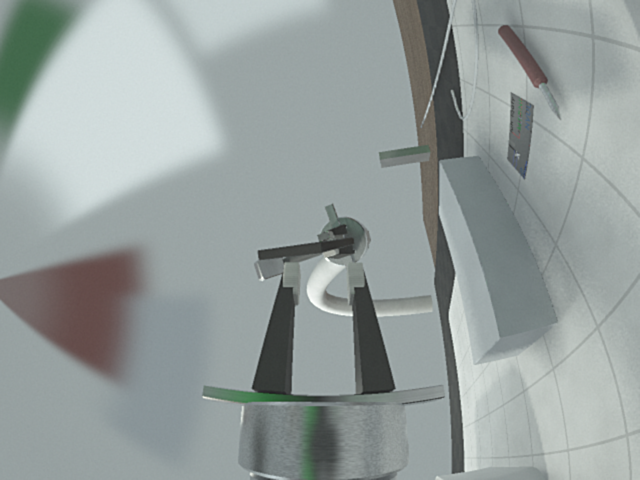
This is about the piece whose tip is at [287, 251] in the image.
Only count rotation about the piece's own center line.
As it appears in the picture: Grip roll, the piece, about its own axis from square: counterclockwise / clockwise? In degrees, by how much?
12 degrees clockwise
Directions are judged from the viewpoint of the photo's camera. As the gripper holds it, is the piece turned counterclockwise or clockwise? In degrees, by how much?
12 degrees clockwise
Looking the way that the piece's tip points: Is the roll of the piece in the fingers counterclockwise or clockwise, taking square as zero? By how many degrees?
12 degrees counterclockwise
